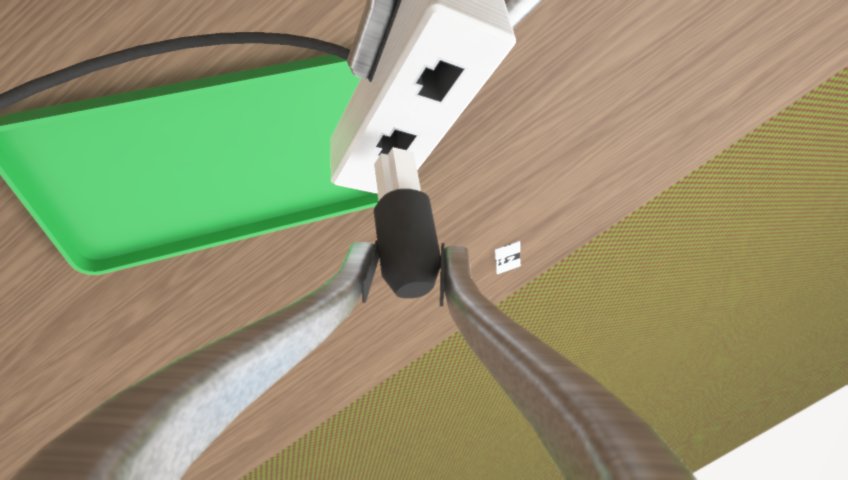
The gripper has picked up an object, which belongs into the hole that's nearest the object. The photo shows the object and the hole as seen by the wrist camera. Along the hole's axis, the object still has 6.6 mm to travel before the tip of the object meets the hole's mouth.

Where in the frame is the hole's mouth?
(397, 145)
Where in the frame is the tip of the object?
(394, 161)
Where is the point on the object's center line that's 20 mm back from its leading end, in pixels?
(403, 219)
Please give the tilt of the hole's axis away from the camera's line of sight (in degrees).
49
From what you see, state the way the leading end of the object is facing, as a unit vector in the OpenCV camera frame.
[-0.15, -0.86, 0.48]
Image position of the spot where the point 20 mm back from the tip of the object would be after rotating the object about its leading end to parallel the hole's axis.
(400, 220)
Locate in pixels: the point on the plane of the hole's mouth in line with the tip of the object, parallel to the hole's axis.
(392, 144)
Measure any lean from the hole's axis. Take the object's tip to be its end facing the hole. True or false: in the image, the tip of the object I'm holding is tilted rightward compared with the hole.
False
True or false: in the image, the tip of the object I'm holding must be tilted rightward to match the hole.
True
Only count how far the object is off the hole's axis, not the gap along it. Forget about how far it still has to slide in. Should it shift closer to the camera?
No
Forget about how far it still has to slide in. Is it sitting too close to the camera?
Yes
